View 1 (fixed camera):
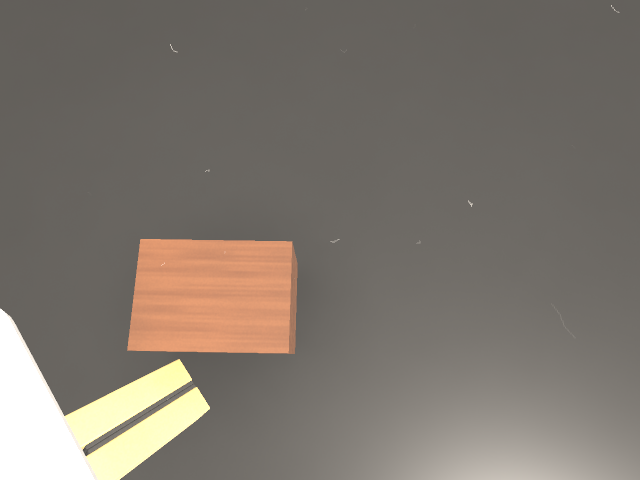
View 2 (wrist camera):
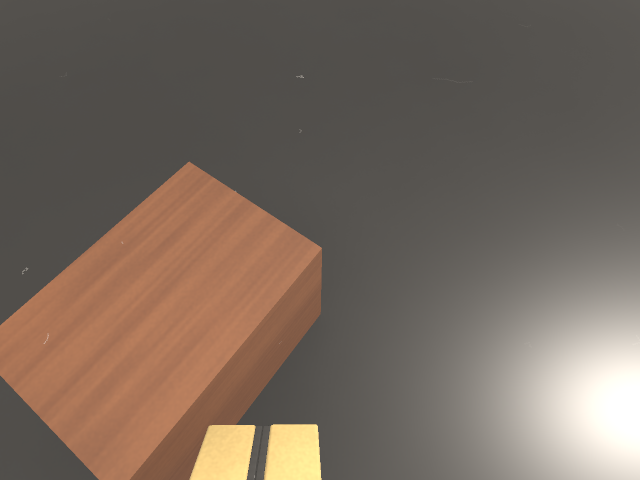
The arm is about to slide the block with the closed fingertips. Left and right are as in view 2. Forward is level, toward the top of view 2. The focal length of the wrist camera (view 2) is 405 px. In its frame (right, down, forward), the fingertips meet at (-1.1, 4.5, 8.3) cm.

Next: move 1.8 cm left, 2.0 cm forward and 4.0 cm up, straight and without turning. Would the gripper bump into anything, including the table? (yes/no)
yes

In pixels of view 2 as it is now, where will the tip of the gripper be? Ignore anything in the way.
(118, 293)
